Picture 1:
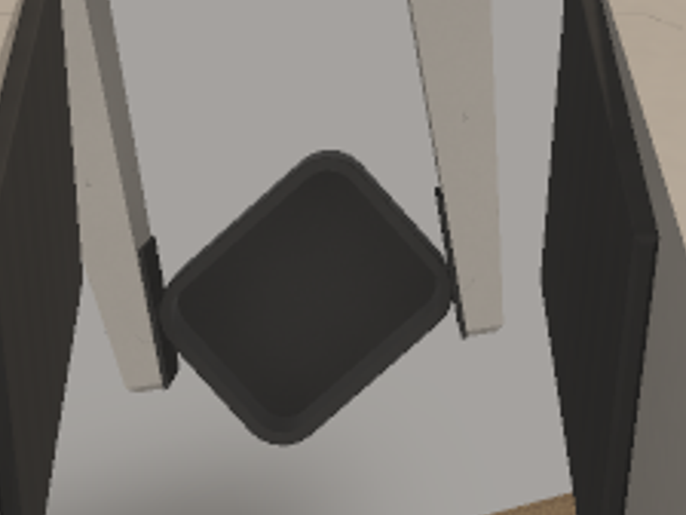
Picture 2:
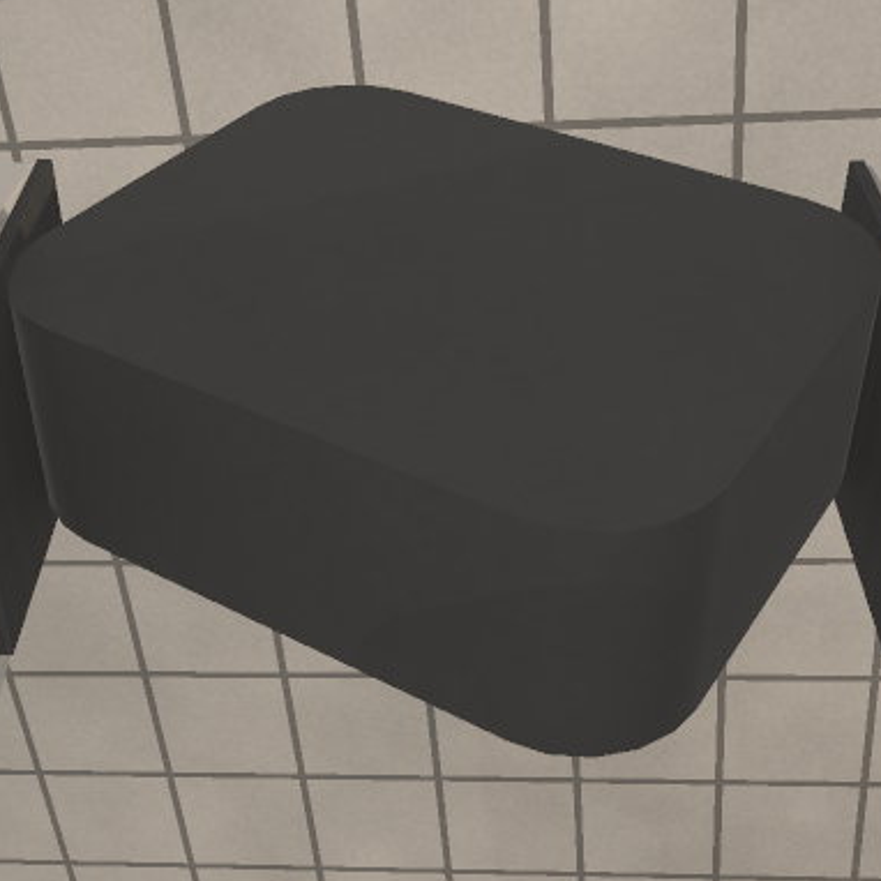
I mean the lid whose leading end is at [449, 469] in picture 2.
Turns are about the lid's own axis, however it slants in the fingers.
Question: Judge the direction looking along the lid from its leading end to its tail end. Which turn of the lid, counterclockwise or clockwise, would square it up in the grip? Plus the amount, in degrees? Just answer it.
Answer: Clockwise, 31.8 degrees
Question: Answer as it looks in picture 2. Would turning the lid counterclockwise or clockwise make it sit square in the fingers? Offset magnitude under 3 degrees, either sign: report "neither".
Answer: Counterclockwise
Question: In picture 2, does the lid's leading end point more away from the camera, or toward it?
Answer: Away
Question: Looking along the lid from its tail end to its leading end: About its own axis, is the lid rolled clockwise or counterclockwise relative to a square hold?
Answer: Clockwise
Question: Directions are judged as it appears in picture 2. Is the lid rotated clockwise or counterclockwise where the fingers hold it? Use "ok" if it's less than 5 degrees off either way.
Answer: Clockwise
